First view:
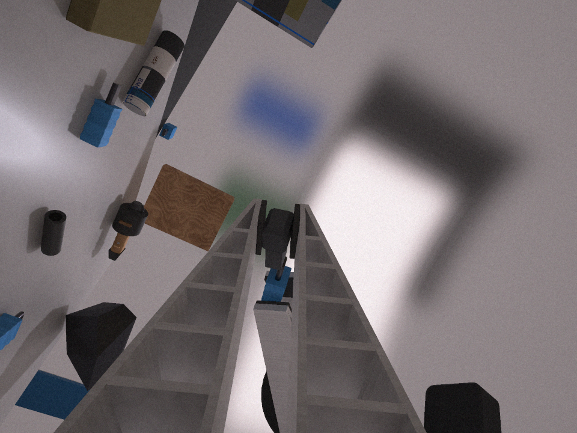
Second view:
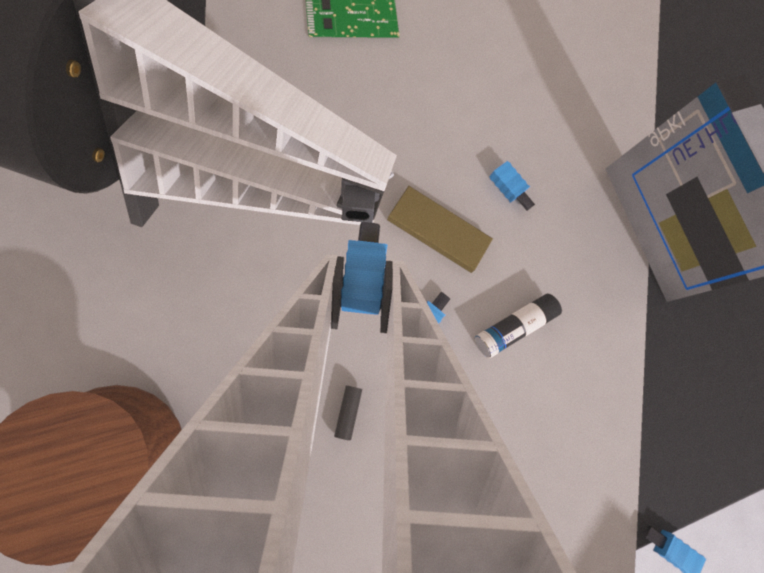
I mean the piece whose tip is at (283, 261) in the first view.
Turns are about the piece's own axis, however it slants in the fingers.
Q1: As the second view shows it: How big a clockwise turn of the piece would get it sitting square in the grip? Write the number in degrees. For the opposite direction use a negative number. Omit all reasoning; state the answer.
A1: 0

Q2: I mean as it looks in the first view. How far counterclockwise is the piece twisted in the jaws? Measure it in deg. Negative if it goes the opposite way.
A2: 0
